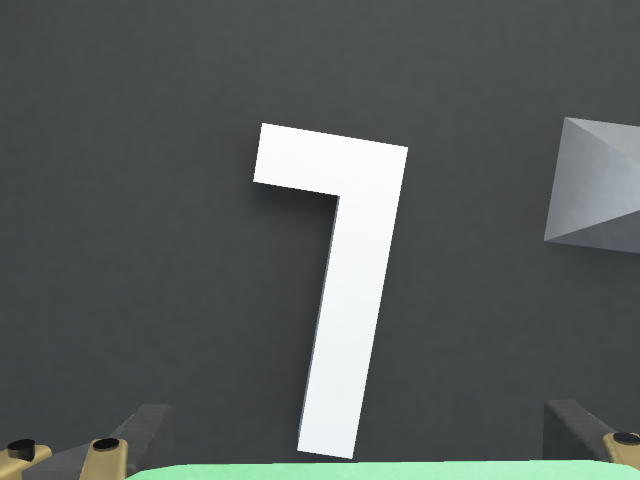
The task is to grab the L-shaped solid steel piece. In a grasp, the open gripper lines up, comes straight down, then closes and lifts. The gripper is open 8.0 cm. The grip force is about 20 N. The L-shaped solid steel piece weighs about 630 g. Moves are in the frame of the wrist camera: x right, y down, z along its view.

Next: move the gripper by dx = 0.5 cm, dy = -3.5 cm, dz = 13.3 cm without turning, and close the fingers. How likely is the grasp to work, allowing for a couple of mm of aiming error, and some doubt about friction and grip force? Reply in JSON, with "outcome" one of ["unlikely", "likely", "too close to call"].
{"outcome": "likely"}
